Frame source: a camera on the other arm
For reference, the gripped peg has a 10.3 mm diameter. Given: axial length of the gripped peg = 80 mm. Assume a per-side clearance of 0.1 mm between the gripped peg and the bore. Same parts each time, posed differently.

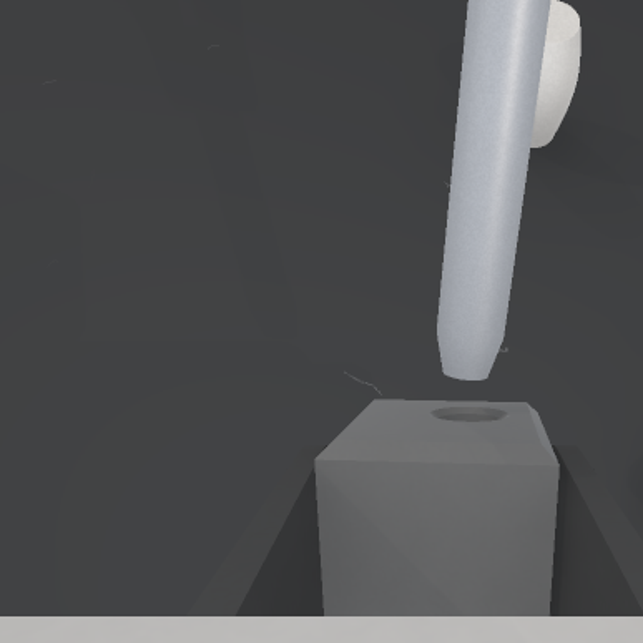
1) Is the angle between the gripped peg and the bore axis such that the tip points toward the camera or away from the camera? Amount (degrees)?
7° away
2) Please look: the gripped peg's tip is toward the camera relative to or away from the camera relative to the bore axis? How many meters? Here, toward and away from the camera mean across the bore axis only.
0.002 m away
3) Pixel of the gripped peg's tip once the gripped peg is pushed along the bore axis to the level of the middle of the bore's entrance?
[464, 411]

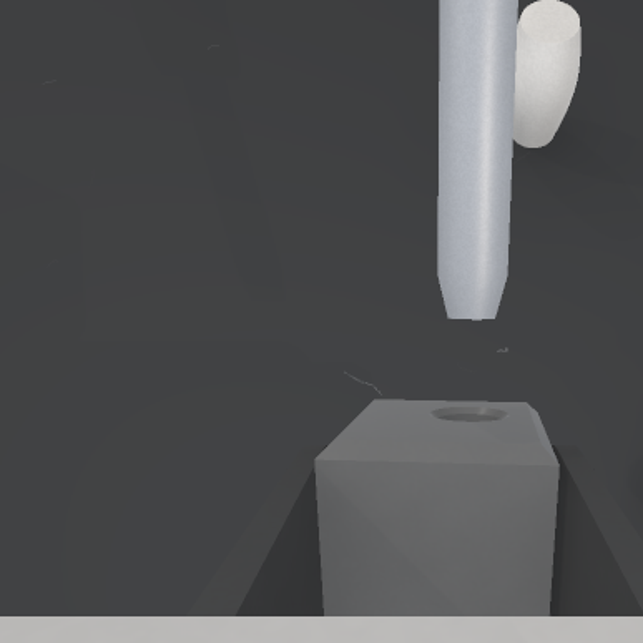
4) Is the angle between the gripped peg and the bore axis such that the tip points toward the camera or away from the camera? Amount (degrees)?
0°
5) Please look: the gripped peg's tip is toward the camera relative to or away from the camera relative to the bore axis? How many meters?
0.000 m
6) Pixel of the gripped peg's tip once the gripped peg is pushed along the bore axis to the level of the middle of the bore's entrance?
[469, 413]

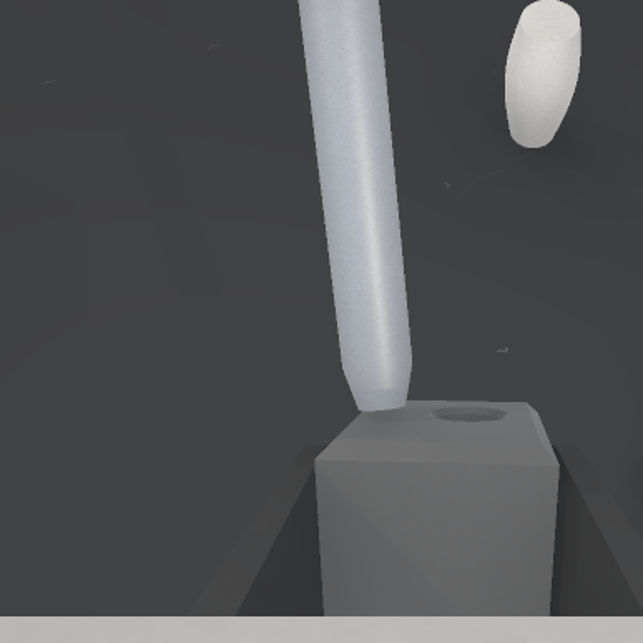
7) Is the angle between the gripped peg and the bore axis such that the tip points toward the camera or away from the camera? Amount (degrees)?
3° toward
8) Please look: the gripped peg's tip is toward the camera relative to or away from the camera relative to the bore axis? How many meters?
0.004 m toward
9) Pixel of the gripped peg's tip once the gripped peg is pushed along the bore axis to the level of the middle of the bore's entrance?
[382, 418]

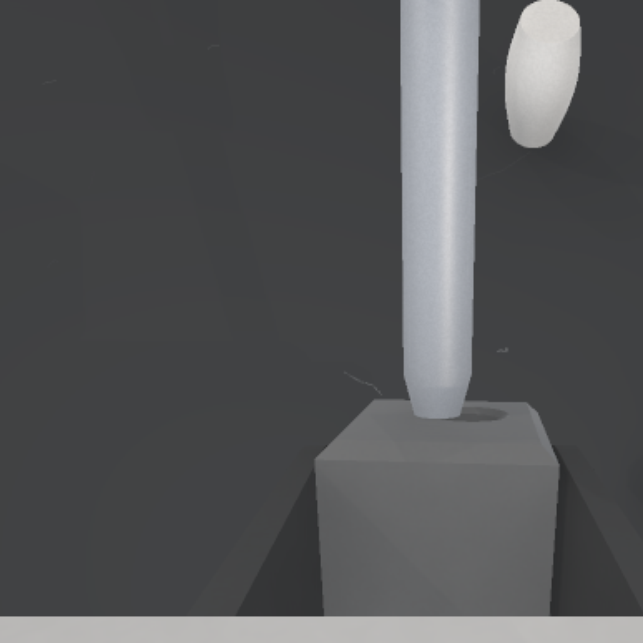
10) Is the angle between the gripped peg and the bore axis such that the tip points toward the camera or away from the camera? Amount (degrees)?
0°
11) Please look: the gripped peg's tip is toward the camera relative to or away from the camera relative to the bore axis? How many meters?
0.002 m toward
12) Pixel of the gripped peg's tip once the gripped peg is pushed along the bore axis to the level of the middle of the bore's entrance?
[437, 415]

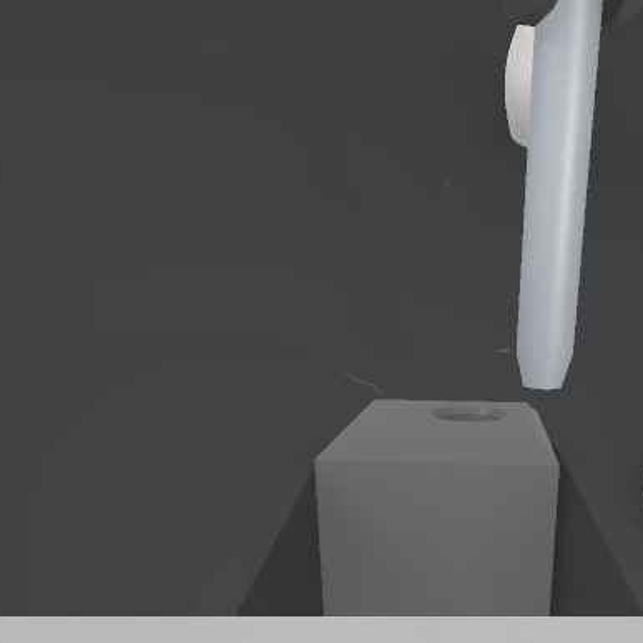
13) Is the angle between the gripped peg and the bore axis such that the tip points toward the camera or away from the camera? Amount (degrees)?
1° away
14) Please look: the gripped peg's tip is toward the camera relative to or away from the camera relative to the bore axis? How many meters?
0.023 m away
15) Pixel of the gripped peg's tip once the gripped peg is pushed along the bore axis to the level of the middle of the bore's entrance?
[541, 393]

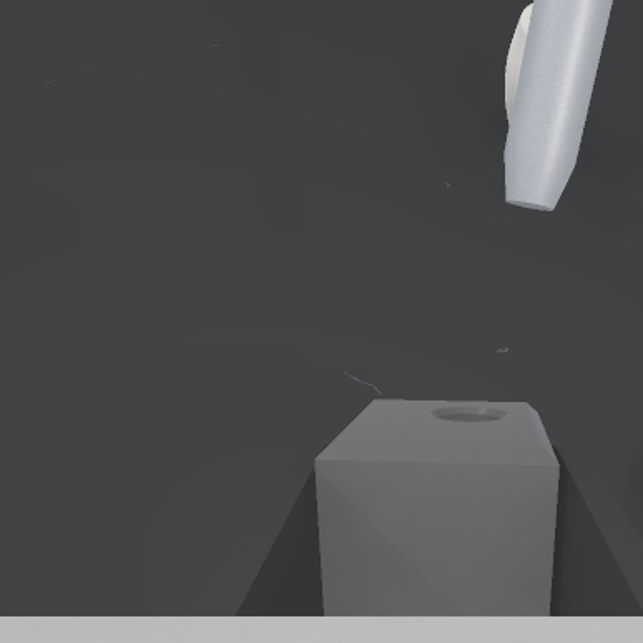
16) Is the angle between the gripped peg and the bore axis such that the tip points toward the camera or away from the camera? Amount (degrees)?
1° away
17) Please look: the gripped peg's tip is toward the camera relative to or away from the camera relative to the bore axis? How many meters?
0.003 m away
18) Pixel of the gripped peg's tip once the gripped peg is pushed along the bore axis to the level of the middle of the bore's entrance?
[520, 411]

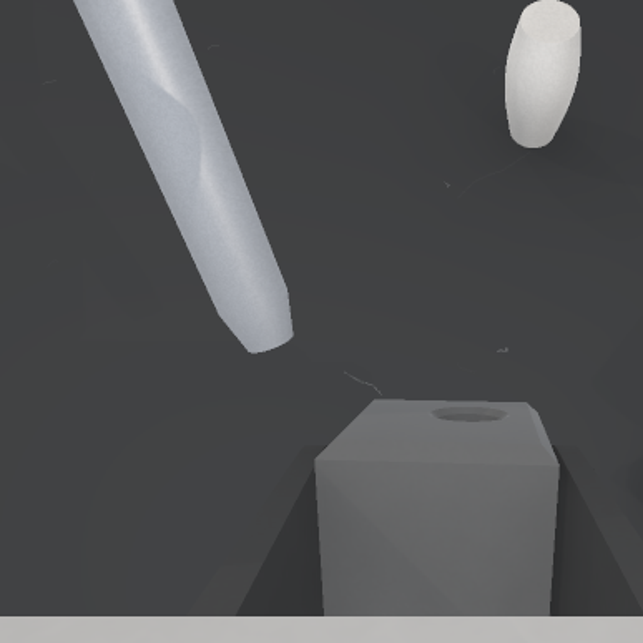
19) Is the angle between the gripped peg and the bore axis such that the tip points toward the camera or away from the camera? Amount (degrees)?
14° away
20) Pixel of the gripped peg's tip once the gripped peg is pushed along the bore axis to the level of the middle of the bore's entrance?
[275, 415]
